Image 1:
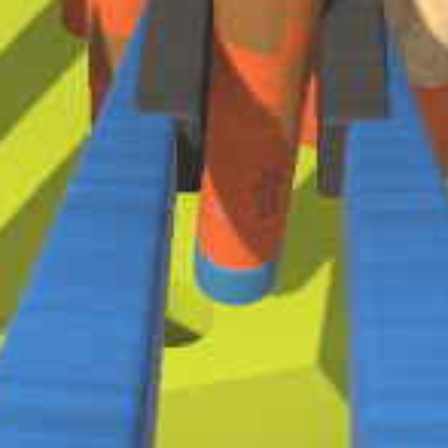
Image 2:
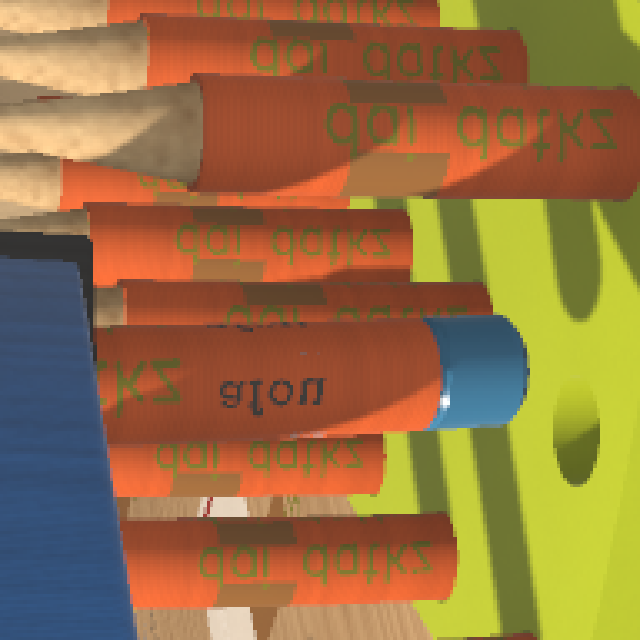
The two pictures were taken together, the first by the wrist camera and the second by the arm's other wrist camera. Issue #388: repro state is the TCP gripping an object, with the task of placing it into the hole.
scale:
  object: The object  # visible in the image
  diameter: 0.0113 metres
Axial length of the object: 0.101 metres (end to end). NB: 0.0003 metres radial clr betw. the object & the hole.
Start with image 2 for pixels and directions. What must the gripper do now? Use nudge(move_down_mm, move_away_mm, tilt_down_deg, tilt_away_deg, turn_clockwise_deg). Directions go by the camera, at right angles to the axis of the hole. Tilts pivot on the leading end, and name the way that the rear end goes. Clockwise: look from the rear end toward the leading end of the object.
nudge(6.6, 5.2, -2, 6, 0)
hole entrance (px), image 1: (171, 312)
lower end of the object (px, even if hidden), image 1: (235, 273)
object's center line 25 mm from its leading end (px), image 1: (248, 167)
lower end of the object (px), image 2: (507, 369)
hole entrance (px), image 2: (575, 430)
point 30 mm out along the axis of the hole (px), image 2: (299, 437)
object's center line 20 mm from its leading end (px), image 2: (322, 379)
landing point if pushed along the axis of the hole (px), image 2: (596, 366)
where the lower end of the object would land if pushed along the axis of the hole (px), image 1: (232, 315)
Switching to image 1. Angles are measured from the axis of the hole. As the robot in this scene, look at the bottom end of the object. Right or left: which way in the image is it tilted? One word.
left
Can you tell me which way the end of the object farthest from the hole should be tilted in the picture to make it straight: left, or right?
Left
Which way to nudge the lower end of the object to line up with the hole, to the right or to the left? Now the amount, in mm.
8.4 mm left
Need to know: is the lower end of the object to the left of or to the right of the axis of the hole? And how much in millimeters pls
8.4 mm right
